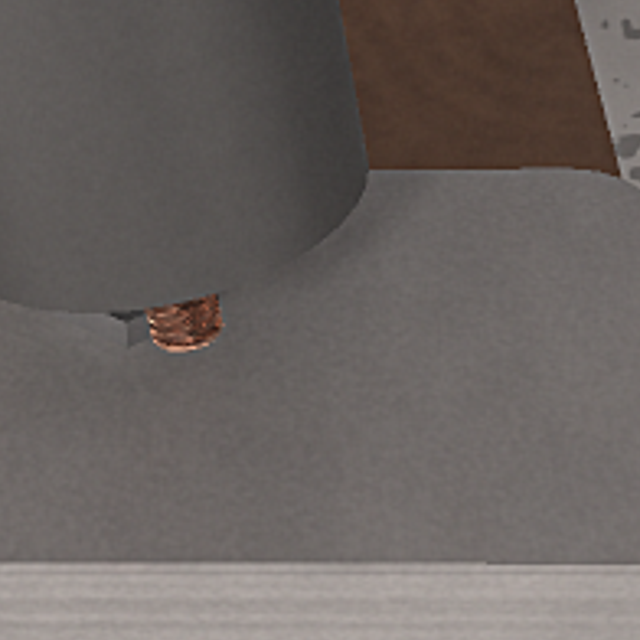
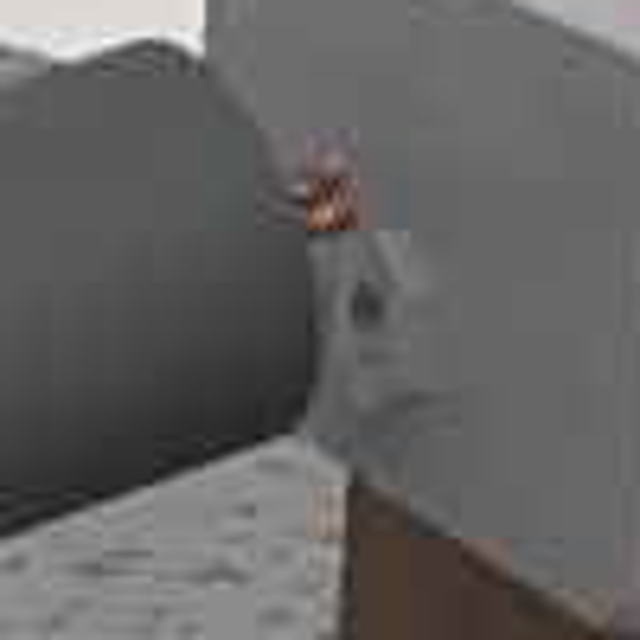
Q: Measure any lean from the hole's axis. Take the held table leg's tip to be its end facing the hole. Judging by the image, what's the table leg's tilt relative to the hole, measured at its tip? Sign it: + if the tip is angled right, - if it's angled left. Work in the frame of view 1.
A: 10°
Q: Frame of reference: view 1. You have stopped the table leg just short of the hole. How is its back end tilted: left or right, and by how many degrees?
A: Left, 10°
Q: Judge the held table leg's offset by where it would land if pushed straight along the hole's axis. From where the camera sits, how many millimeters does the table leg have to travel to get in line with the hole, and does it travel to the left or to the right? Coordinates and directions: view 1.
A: 5 mm, to the left
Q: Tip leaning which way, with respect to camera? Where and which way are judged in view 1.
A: Toward the camera.
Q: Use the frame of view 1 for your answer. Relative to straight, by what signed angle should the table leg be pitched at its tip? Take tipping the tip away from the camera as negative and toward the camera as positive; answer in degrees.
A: -15°
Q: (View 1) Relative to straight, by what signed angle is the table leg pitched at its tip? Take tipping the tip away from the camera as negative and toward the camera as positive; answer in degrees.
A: +15°
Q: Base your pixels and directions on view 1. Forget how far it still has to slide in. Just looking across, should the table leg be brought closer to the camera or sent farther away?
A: farther away
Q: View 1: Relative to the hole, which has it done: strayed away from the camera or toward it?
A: toward
